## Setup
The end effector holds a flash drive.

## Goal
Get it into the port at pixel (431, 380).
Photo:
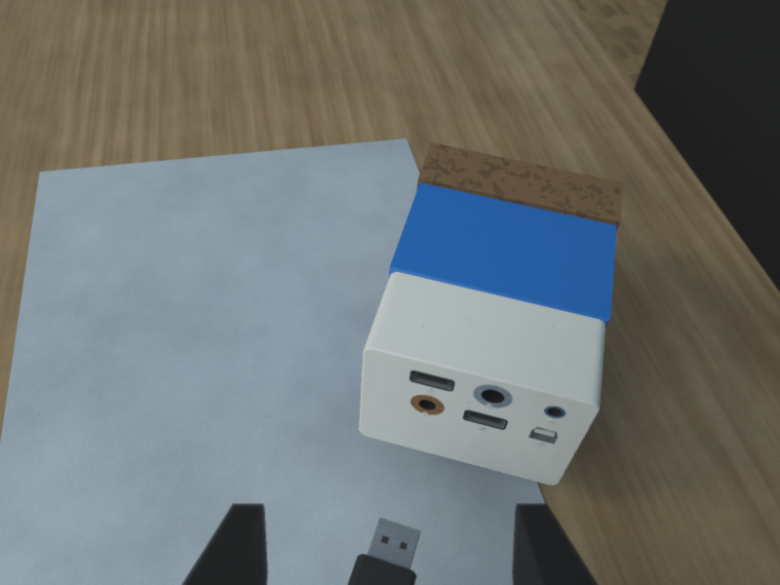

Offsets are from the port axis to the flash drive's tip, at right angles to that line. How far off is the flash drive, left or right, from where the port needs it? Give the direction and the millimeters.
1.7 mm right

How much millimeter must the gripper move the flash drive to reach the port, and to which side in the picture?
1.7 mm to the left

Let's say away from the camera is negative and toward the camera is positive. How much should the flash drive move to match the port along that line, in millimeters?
+10.4 mm

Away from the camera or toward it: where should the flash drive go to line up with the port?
Toward it

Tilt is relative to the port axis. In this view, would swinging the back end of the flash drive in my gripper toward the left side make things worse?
Yes

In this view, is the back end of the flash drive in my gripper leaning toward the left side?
Yes
